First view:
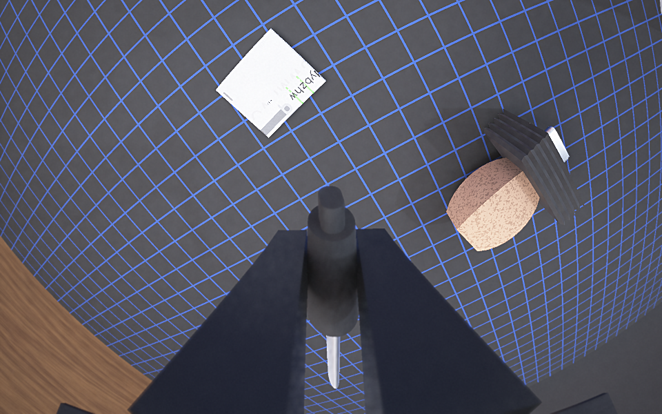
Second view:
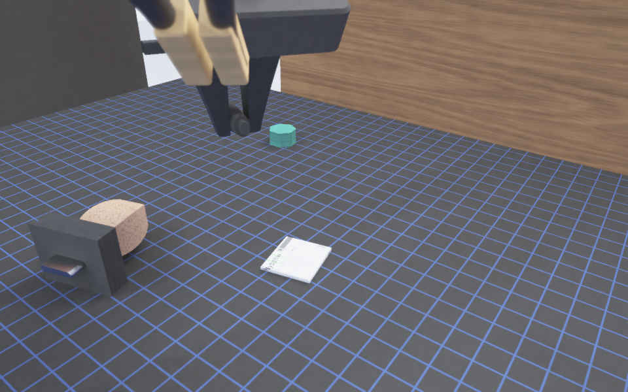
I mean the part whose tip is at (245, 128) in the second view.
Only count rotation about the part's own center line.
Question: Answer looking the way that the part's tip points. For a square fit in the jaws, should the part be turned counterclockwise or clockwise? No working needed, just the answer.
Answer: Counterclockwise
